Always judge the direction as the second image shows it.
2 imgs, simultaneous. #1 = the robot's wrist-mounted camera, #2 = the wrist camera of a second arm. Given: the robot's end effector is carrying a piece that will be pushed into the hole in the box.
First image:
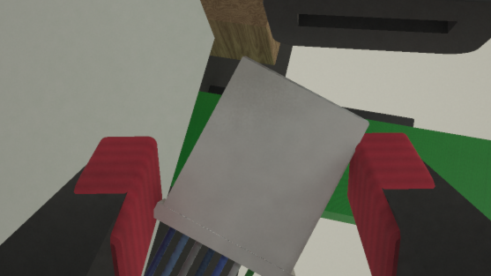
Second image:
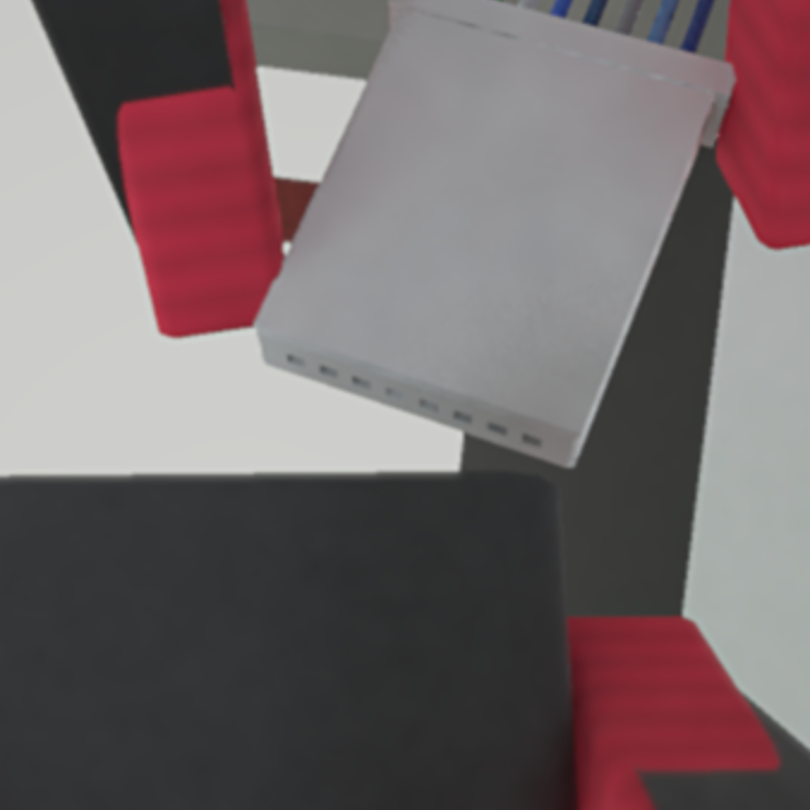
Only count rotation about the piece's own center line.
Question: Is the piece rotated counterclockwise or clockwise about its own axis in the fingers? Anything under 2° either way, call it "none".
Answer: none
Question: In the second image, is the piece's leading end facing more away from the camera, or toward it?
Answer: Toward
